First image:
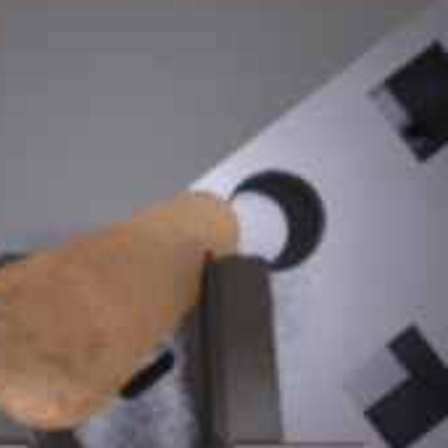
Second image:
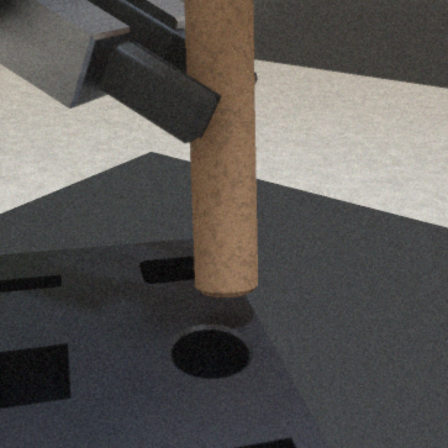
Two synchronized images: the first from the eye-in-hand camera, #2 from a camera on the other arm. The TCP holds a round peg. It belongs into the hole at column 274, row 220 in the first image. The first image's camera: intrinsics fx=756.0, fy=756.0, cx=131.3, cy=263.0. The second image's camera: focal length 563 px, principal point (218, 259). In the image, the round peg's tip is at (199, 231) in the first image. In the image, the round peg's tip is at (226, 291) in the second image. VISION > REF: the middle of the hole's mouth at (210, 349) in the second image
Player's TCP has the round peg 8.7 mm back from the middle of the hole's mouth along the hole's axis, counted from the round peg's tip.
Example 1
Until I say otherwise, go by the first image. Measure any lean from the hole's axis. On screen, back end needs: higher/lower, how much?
Higher, 11°
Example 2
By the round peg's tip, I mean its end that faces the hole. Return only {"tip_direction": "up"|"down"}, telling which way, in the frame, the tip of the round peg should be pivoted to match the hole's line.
{"tip_direction": "down"}
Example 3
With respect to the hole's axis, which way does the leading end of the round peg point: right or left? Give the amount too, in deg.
16° right
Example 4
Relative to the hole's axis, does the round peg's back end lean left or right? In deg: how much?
16° left
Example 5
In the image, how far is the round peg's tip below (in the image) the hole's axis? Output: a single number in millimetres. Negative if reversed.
3
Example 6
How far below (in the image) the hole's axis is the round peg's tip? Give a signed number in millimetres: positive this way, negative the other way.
3
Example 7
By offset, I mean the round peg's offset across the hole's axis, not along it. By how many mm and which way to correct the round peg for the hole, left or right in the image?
19 mm right
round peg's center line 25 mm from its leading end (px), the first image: (177, 247)
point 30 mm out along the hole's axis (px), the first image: (301, 211)
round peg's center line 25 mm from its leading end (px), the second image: (224, 213)
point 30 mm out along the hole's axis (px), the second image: (214, 262)
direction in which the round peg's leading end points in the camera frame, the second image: [0.03, 0.98, 0.19]
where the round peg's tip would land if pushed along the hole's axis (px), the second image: (225, 313)
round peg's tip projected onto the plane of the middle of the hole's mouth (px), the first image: (196, 232)
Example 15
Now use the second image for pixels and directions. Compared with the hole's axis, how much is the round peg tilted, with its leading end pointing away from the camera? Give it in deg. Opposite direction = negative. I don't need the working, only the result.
-19
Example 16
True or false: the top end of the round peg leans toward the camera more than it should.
False
